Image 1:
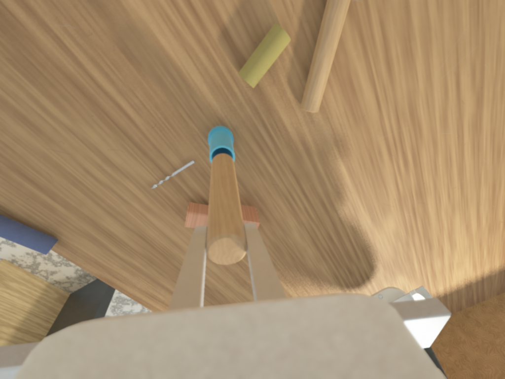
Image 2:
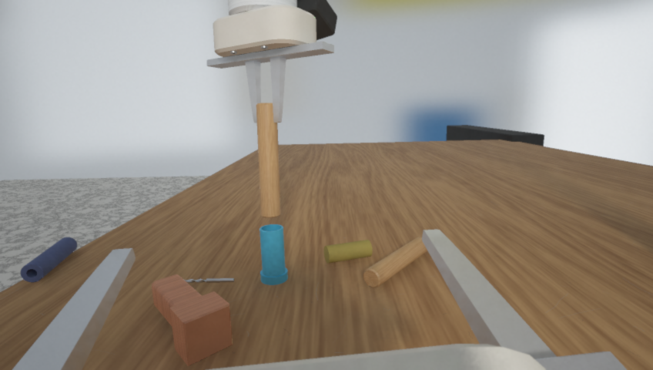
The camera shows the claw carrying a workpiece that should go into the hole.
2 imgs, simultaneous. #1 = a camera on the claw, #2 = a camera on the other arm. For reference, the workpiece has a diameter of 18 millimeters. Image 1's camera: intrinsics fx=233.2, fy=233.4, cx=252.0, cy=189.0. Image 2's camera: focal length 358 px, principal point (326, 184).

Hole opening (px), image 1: (222, 157)
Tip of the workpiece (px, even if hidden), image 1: (222, 163)
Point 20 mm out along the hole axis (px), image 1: (223, 168)
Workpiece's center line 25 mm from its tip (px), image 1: (223, 176)
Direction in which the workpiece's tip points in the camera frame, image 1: [-0.13, -0.48, 0.87]
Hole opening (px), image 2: (271, 227)
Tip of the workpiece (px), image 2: (270, 215)
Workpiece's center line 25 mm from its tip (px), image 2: (269, 188)
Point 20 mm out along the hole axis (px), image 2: (270, 206)
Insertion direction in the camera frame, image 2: [0.02, 0.98, 0.21]
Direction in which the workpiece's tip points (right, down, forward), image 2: [0.01, 0.99, 0.16]
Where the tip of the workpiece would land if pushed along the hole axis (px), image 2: (271, 227)
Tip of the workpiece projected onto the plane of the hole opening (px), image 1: (222, 157)
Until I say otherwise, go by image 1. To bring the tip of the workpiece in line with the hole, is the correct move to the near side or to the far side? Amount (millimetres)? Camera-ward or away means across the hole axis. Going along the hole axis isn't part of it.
0.0 mm
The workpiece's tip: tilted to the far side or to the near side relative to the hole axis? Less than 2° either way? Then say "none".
Far side
